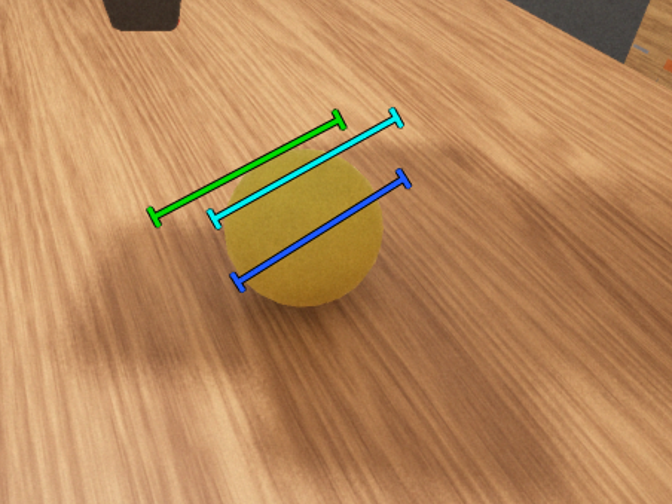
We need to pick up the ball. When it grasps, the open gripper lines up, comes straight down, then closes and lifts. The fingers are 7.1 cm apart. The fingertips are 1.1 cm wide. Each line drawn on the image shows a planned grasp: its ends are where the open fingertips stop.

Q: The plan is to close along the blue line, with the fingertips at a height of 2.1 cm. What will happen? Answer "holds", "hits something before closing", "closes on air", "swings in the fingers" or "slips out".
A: holds
